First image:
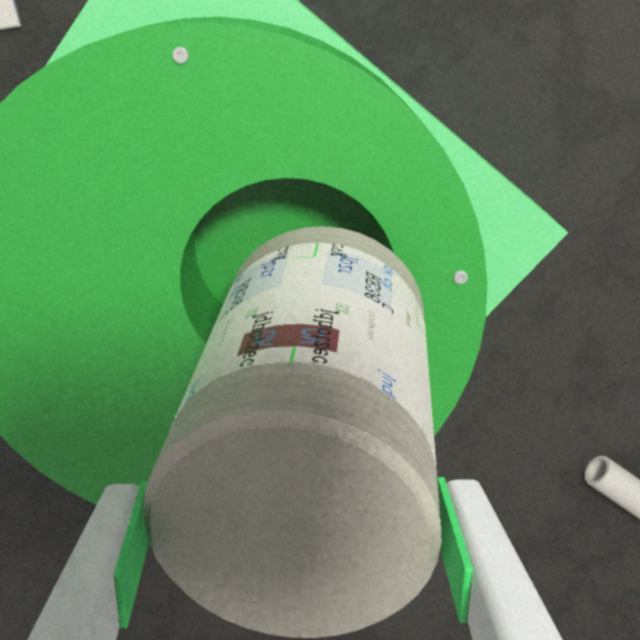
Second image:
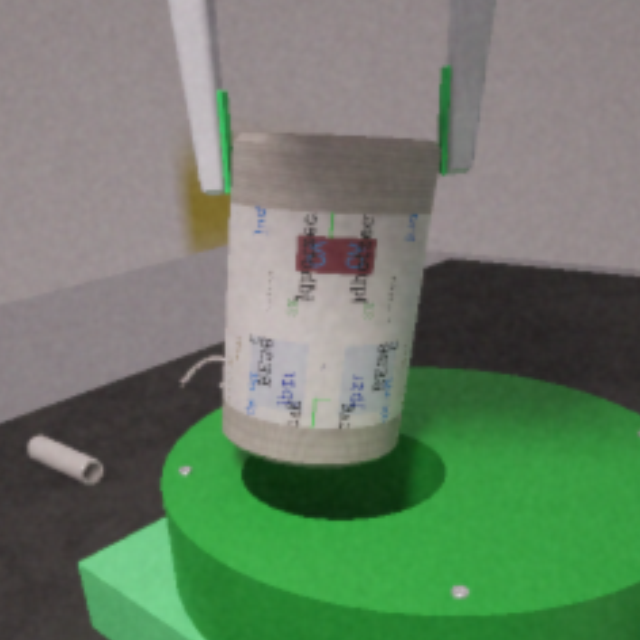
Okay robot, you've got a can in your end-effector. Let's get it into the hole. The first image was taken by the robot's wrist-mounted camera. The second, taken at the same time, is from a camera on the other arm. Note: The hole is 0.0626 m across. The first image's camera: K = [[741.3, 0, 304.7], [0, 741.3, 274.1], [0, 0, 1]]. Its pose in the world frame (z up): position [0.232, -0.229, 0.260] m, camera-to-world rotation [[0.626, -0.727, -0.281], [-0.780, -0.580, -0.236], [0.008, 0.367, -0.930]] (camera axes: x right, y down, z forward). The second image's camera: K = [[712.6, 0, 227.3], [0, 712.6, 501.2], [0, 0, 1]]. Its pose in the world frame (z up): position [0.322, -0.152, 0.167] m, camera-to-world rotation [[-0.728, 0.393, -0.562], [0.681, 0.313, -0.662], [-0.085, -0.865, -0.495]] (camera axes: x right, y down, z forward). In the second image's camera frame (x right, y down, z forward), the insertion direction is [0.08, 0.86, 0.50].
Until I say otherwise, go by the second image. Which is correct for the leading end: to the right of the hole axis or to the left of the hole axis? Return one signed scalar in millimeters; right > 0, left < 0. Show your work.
Leading end at x=308, y=436, hole at x=341, y=467
Gap along the axis ≈ 8.5 mm
Pushed straight in, it lands at x=309, y=460
Its miss has a component of 32.1 px left
Scale that way ≈ 3.2 px/mm
Offset = 32.1 / 3.2 = 10.0 mm
Final answer: -10.0
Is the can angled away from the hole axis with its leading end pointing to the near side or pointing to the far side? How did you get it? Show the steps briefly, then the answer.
If it were straight, the can would be seen about 65° from end-on
It's seen about 70° from end-on
Its tail end leans 70 - 65 = 5° to the far side, so its leading end points to the near side
Final answer: near side
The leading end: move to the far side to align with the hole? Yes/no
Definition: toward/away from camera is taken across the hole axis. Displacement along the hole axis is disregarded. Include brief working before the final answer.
The second image: leading end at x=308, y=436, hole at x=341, y=467
The first image: leading end at x=325, y=313, hole at x=288, y=284
Let g be the gap along the axis, d the offset away from the second image's camera, and s the offset to the right in the second image
s ≈ -10.0 mm
In the second image it looks 10.1 mm out along the axis: 0.89 g + 0.46 d + 0.01 s = 10.1
In the first image it looks 8.0 mm out along the axis: 0.38 g + 0.92 d + 0.06 s = 8.0
Solving: g = 8.4 mm, d = 5.9 mm
Final answer: no
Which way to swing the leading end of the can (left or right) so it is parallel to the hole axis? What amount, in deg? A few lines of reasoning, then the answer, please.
Leading end at x=308, y=436
50 mm back along its center line: x=323, y=270
If it were straight, that would be at x=303, y=273
The difference has a component of 20.6 px right
At about 3.58 px/mm, that's 20.6 / 3.58 = 5.8 mm
Its tail end leans asin(5.8 / 50) = 7° that way, so its leading end points left
Final answer: right, 7 degrees
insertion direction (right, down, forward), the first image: [-0.01, -0.37, 0.93]
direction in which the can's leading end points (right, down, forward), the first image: [0.10, -0.44, 0.89]
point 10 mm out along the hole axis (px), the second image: x=341, y=438
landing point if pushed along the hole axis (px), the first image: x=324, y=301
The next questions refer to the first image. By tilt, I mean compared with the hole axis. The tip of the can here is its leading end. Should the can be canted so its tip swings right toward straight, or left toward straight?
Left
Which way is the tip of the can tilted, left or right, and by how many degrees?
Right, 7 degrees
